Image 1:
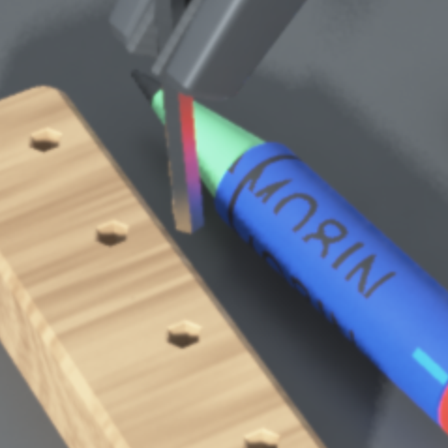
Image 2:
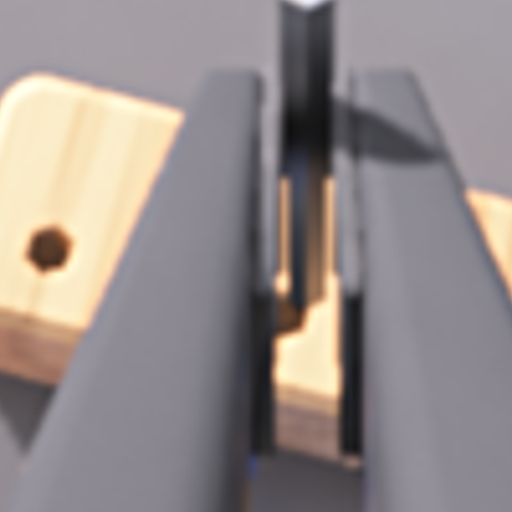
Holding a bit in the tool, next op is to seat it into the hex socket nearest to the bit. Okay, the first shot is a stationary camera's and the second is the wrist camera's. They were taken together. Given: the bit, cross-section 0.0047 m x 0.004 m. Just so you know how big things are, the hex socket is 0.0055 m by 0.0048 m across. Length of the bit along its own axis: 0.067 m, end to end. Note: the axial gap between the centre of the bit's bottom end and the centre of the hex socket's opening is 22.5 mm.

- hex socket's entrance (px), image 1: [183, 334]
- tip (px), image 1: [189, 222]
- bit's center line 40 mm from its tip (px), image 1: [172, 41]
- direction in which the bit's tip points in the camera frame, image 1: [0.00, 0.61, 0.79]
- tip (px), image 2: [307, 289]
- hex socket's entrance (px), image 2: [287, 314]
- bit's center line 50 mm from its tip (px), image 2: [307, 77]
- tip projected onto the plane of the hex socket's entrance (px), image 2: [280, 342]
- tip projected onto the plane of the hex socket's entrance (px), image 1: [201, 327]
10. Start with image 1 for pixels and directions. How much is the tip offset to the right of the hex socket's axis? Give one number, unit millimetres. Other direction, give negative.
+2.8
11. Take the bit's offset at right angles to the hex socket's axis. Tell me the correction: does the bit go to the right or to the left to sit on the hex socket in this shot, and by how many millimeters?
To the left, 2.8 millimeters
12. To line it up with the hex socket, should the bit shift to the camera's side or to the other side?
the camera's side
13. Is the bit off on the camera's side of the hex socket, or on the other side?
the other side
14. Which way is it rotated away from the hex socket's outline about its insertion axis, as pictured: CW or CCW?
CCW
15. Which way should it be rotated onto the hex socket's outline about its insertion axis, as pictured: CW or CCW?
CW
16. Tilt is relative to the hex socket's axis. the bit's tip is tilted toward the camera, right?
no
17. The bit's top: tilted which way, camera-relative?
Toward the camera.
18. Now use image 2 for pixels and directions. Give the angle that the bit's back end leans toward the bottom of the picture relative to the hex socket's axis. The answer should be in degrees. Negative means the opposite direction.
-4
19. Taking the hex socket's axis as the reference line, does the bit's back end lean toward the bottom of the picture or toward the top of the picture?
up
